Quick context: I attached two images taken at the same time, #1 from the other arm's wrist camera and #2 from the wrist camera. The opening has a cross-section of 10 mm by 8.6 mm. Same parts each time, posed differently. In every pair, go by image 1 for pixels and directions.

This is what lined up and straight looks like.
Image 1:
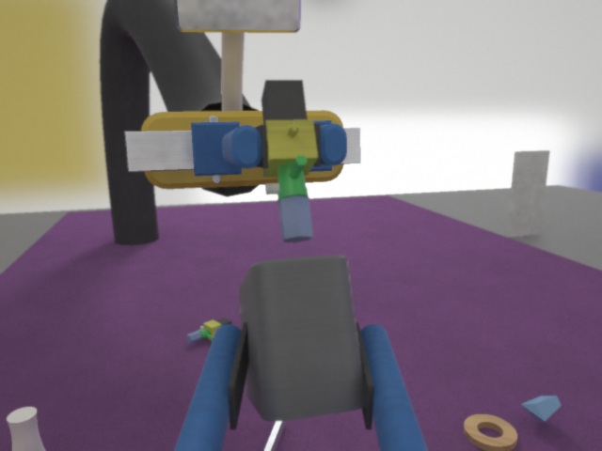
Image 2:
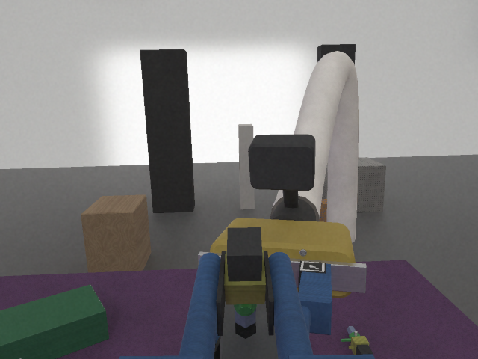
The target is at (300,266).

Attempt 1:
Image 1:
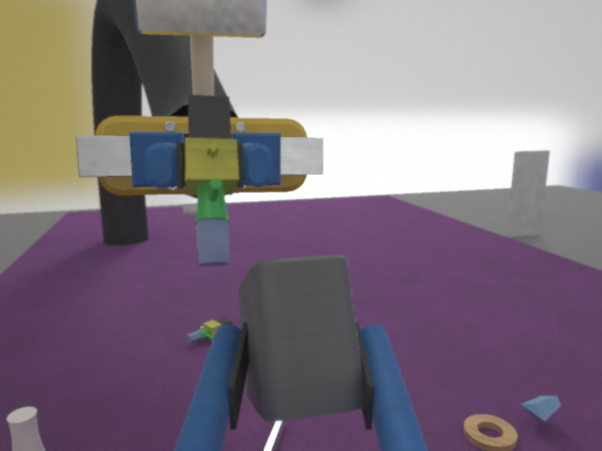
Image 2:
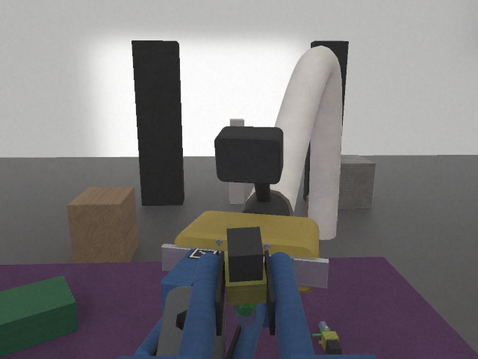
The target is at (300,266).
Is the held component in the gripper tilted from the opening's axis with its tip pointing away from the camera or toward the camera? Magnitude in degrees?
Away, 1°
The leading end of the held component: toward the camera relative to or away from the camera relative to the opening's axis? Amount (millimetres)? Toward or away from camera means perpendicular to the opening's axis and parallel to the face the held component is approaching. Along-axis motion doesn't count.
Toward, 3 mm
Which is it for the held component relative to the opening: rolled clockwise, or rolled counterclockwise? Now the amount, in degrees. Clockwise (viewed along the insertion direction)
Counterclockwise, 4°
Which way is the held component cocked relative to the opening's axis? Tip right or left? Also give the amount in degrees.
Left, 2°
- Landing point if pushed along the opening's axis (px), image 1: (214,273)

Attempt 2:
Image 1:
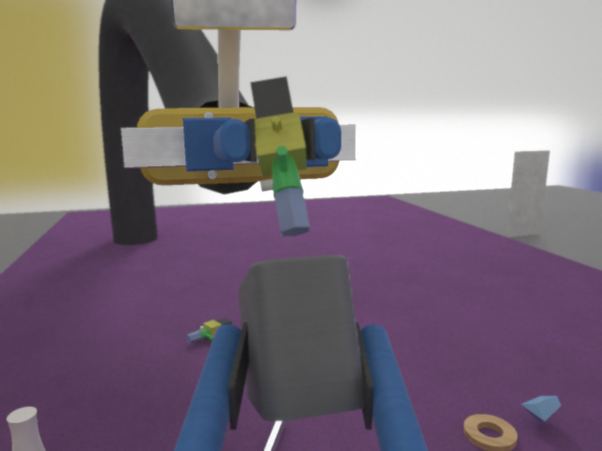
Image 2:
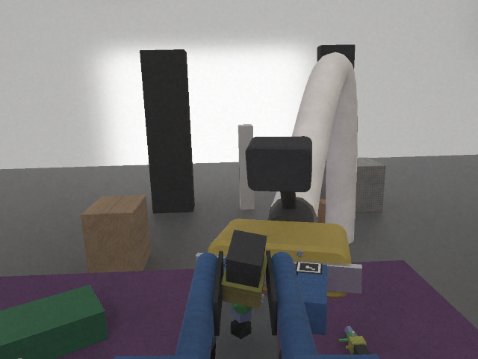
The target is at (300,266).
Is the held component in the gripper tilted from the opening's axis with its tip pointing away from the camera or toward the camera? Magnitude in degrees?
Toward, 5°
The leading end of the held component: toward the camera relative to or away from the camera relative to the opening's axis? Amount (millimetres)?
Toward, 1 mm
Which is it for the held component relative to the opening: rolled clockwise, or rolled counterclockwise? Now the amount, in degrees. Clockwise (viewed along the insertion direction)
Clockwise, 12°
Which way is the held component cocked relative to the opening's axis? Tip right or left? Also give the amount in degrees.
Right, 4°
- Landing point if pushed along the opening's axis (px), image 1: (299,265)

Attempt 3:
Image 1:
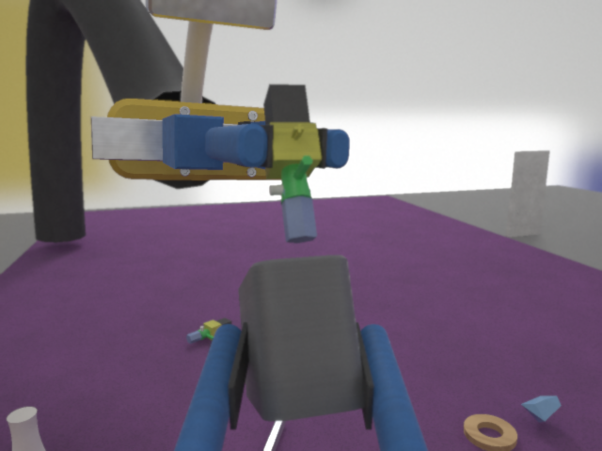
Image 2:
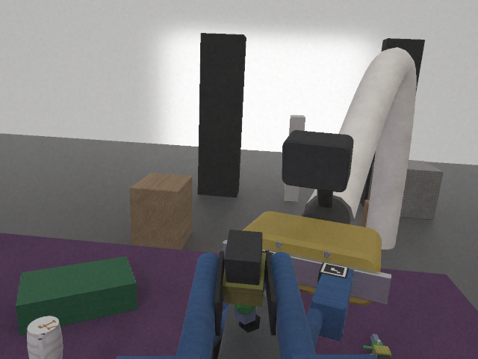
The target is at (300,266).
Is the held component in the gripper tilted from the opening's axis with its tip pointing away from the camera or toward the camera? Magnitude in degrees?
Toward, 2°
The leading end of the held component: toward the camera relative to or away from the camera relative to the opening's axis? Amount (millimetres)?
Away, 1 mm
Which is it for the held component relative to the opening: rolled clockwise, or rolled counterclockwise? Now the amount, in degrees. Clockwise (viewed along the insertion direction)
Counterclockwise, 2°
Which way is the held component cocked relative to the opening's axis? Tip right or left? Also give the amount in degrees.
Right, 1°
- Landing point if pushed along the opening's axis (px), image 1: (304,266)

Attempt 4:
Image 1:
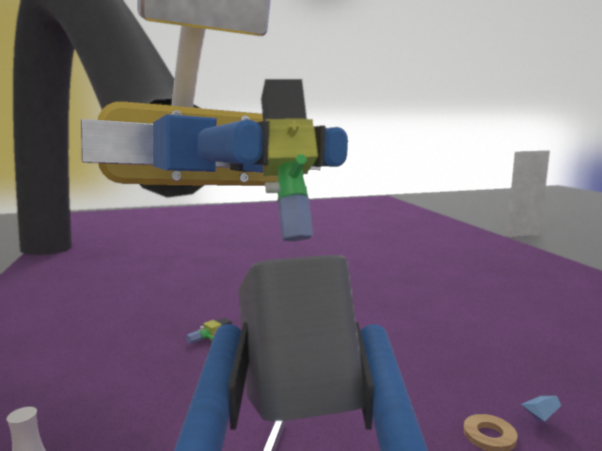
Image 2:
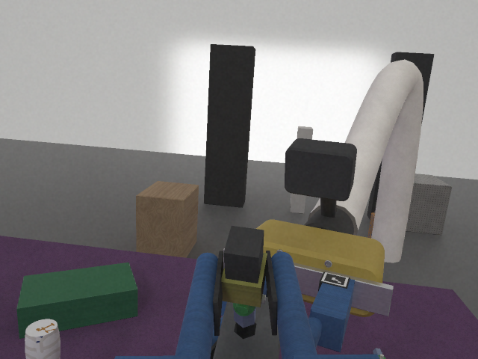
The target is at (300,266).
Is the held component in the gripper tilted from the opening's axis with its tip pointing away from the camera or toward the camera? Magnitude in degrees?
0°
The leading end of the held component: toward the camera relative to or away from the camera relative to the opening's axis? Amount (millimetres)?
0 mm
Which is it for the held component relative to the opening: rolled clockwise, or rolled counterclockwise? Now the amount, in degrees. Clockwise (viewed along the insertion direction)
0°
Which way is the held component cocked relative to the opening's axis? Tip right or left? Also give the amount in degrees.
0°
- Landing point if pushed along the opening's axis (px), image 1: (300,266)
